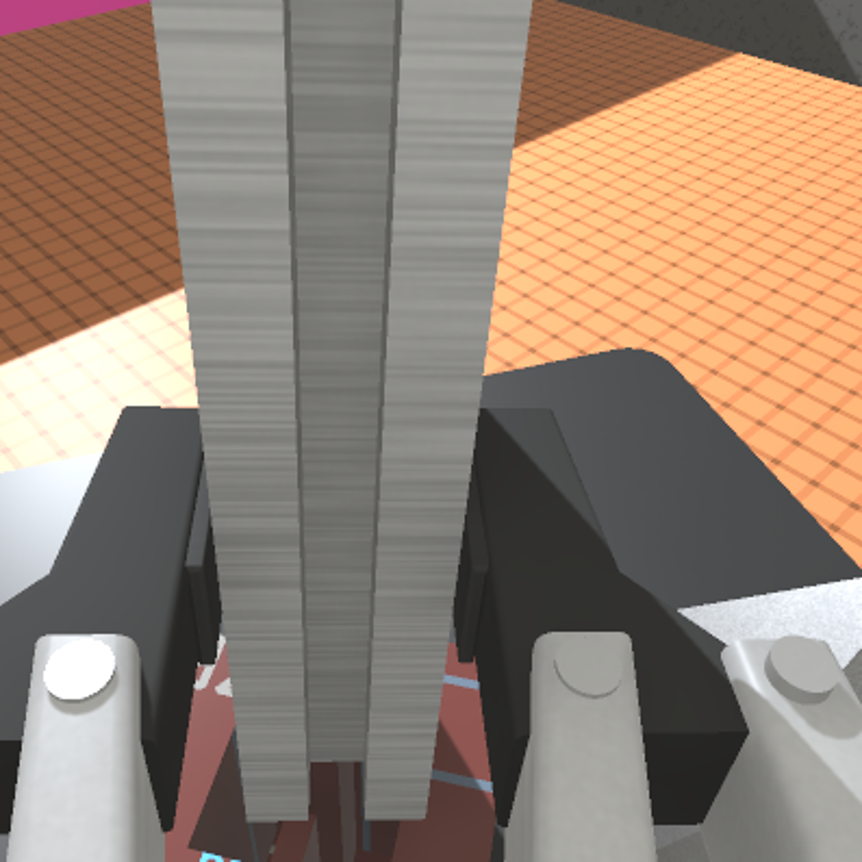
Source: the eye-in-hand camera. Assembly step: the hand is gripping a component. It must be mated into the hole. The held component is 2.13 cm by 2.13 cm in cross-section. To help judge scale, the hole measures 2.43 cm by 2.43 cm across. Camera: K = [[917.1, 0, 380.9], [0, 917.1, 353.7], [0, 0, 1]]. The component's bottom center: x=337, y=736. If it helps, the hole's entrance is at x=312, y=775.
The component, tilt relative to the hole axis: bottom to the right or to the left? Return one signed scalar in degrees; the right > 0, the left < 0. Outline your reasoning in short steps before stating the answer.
Bottom at x=337, y=736
50 mm back along its center line: x=339, y=455
If it were straight, that would be at x=321, y=451
The difference has a component of 17.4 px to the right
At about 10.47 px/mm, that's 17.4 / 10.47 = 1.7 mm
Its back end leans asin(1.7 / 50) = 2° that way, so its bottom points to the left
Answer: -2
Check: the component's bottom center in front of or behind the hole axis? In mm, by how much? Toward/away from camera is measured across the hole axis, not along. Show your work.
Bottom at x=337, y=736, hole at x=312, y=775
Gap along the axis ≈ 3.4 mm
Pushed straight in, it lands at x=337, y=750
Its miss has a component of 21.6 px away from the viewer
Scale that way ≈ 7.37 px/mm
Offset = 21.6 / 7.37 = 2.9 mm
Answer: 2.9 mm behind
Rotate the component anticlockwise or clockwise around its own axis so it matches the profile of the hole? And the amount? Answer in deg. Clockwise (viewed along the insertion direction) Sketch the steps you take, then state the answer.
Across its bottom, its midline runs from x=253, y=737 to x=419, y=735
Matched to the hole, that would run from x=258, y=717 to x=418, y=755
So it's rolled about 15° anticlockwise
Answer: 15° clockwise
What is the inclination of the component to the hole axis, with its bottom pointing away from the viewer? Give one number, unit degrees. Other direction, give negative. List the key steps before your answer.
If it were straight, the component would be seen about 30° from end-on
It's seen about 30° from end-on
Its back end leans 30 - 30 = 0°
Answer: 0
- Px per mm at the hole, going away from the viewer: 7.5
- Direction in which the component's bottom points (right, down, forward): [-0.03, 0.79, 0.61]
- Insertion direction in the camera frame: [0.00, 0.80, 0.60]
